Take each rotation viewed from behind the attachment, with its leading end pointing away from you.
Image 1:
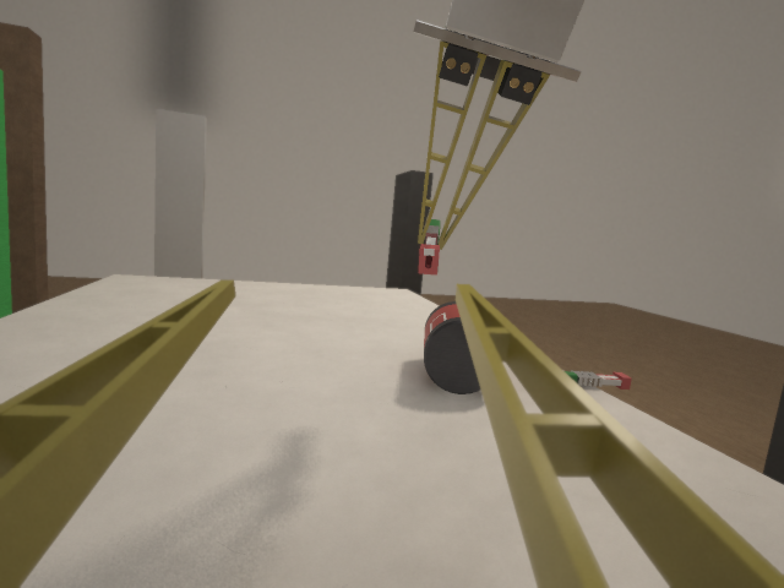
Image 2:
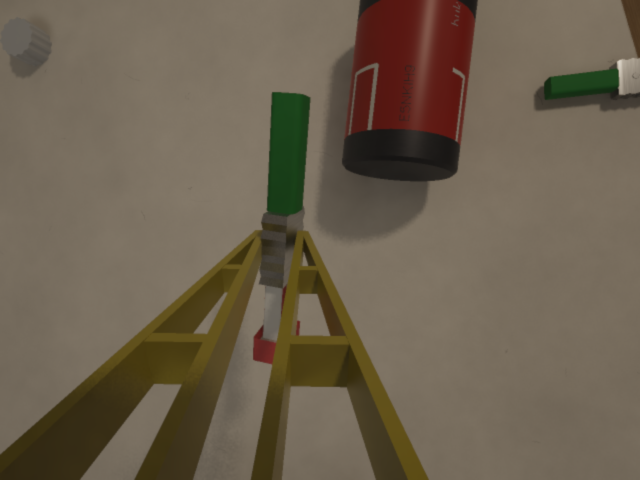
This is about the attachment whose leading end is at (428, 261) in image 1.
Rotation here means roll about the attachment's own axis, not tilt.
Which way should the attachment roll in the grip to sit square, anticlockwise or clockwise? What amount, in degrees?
13° anticlockwise
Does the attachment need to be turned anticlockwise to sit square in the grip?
Yes
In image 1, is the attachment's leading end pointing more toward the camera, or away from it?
Toward
